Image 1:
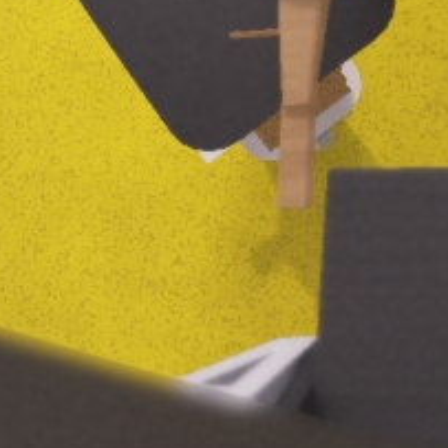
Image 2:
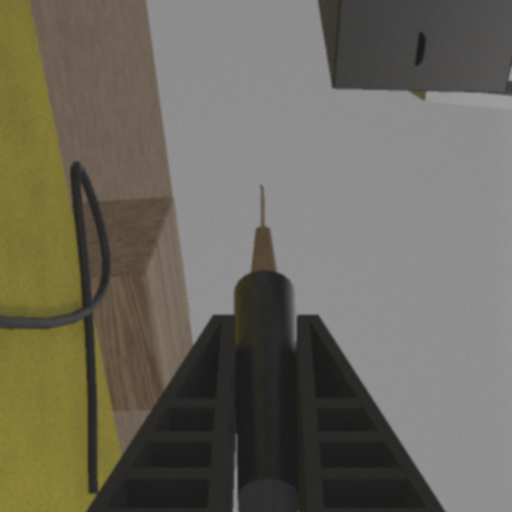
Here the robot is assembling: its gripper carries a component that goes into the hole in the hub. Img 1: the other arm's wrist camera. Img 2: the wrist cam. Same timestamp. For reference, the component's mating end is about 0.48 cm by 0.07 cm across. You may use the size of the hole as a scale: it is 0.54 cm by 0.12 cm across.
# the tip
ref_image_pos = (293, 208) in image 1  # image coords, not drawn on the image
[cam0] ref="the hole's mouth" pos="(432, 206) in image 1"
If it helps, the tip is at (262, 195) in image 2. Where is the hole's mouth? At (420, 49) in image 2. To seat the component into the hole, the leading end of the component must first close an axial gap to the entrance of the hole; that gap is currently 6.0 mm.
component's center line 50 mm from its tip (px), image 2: (265, 384)
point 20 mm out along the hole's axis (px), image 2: (439, 94)
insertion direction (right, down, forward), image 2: [0.00, -0.64, 0.77]
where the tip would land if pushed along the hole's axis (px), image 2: (262, 180)
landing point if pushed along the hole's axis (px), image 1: (290, 254)

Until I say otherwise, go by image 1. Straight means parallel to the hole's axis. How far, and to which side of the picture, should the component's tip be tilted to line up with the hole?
2° to the left

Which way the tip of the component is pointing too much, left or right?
It points too much to the right.

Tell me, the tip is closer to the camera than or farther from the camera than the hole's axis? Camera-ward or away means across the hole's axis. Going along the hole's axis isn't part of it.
farther

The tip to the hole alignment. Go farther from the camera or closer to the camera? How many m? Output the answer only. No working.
closer, 0.030 m
